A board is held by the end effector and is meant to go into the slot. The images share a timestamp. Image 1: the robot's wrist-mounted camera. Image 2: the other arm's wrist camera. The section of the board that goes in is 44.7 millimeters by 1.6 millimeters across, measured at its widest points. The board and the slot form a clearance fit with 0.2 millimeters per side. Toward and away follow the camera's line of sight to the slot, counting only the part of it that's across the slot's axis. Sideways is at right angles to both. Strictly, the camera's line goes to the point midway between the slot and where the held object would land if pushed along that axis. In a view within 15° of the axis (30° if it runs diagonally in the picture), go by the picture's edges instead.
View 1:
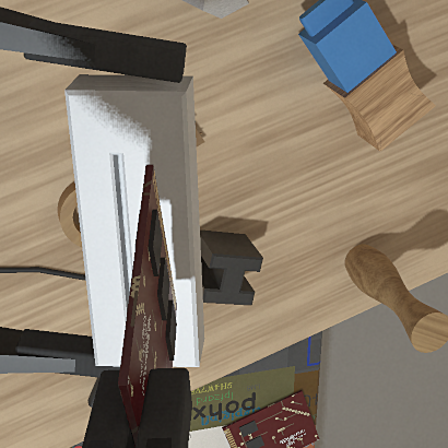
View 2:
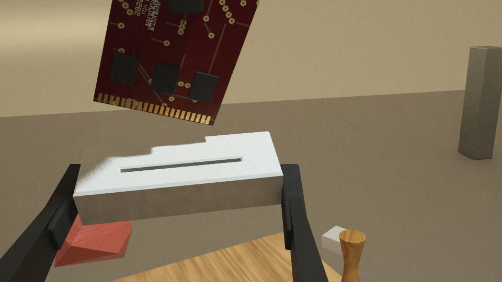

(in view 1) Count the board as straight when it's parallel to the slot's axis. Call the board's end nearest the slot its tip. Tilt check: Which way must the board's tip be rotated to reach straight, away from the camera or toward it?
The tip must be rotated 18° away from the camera.
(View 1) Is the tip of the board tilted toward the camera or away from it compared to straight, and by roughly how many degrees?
Toward the camera, 18°
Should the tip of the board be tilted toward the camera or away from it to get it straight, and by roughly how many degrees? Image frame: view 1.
Away from the camera, 18°
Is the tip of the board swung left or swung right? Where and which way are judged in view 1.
It's swung left.
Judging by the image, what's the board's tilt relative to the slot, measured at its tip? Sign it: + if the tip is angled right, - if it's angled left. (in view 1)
-10°
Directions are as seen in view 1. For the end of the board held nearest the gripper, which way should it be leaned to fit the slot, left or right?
left
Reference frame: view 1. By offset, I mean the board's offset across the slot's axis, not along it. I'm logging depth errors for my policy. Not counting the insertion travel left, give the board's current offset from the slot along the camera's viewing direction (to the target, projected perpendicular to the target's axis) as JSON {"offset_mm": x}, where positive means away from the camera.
{"offset_mm": -11.9}
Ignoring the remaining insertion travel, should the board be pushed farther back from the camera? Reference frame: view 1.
Yes.
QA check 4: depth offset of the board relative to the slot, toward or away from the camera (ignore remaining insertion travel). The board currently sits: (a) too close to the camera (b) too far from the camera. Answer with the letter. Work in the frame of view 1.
a
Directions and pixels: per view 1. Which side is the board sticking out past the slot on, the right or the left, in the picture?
right
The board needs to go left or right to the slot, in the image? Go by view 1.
Left
